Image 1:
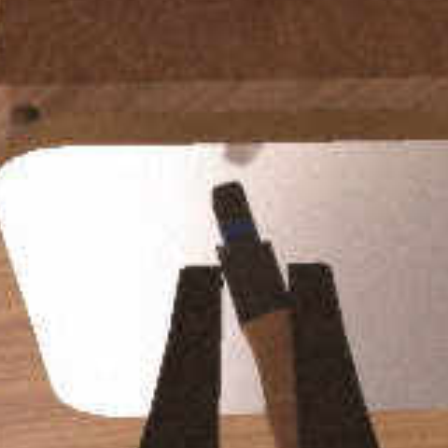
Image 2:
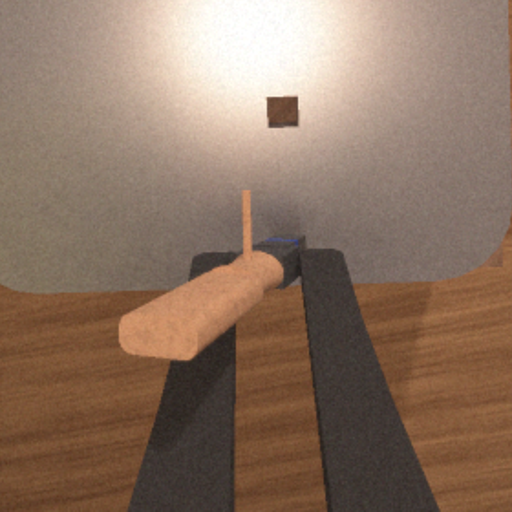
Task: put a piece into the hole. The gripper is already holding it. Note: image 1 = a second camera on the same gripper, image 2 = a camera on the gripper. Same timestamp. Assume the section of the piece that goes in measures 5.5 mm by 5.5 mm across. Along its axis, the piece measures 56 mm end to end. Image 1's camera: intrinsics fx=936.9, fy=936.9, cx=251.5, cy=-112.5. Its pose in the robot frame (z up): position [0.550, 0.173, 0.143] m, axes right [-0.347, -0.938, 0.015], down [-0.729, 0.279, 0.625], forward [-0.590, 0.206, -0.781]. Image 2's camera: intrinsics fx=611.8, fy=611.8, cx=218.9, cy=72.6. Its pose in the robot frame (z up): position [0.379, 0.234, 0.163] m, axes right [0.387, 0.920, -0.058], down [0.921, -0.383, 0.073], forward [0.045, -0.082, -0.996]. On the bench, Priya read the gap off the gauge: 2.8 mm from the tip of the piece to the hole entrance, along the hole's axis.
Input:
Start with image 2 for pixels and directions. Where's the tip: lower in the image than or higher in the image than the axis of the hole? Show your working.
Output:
Tip at [293, 248], hole at [282, 112]
Gap along the axis ≈ 2.8 mm
Pushed straight in, it lands at [292, 242]
Its miss has a component of 130.7 px down in the image
Scale that way ≈ 5.15 px/mm
Offset = 130.7 / 5.15 = 25.4 mm
Answer: Lower
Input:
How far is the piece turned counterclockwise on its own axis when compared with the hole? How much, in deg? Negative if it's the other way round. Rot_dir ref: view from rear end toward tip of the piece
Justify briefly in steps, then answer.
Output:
Across its tip, its midline runs from [293, 237] to [294, 258]
Matched to the hole, that would run from [293, 237] to [294, 258]
So it's rolled about 0°
Answer: 0
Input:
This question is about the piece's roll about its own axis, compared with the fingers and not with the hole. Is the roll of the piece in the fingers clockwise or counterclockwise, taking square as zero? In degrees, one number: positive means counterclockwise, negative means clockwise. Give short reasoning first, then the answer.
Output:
Across its tip, its midline runs from [293, 237] to [294, 258]
Square in the fingers, that would run from [293, 237] to [294, 259]
So it's rolled about 2° clockwise
Answer: -2
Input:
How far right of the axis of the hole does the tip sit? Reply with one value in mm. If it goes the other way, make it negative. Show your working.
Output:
Tip at [293, 248], hole at [282, 112]
Gap along the axis ≈ 2.8 mm
Pushed straight in, it lands at [292, 242]
Its miss has a component of 11.1 px right
Scale that way ≈ 5.26 px/mm
Offset = 11.1 / 5.26 = 2.1 mm
Answer: 2.1
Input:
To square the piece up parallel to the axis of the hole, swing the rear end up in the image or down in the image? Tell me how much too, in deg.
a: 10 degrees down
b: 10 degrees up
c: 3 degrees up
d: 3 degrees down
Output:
a
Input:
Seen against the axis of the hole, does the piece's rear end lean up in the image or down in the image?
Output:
Up
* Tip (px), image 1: [224, 187]
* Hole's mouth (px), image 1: [232, 252]
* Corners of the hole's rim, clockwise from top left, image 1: [215, 244], [247, 244], [247, 260], [217, 261]
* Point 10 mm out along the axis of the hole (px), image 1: [231, 303]
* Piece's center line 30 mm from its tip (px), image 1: [283, 370]
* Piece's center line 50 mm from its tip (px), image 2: [181, 320]
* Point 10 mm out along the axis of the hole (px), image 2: [285, 119]
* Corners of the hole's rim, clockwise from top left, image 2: [266, 97], [297, 95], [299, 126], [267, 128]
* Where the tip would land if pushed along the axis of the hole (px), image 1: [224, 174]
